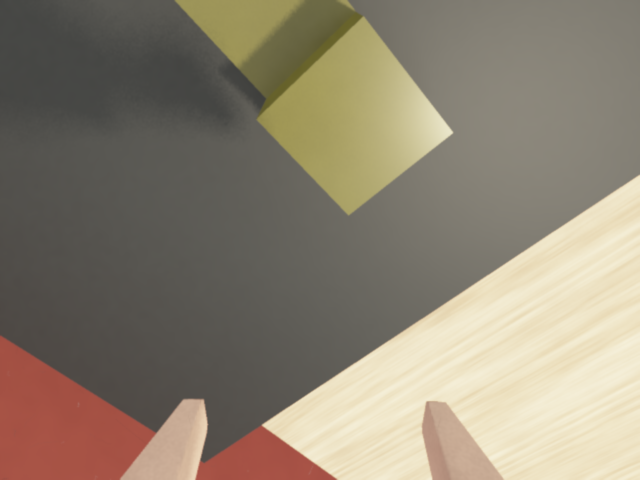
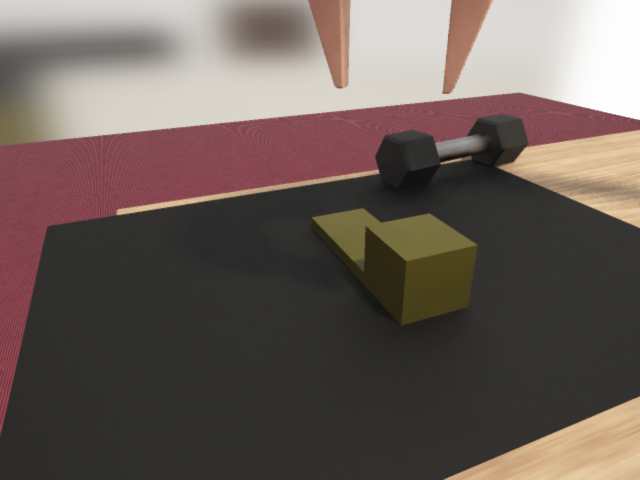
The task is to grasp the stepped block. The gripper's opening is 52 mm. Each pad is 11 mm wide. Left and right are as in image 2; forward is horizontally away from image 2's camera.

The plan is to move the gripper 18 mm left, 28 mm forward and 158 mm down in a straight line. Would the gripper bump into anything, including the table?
Yes
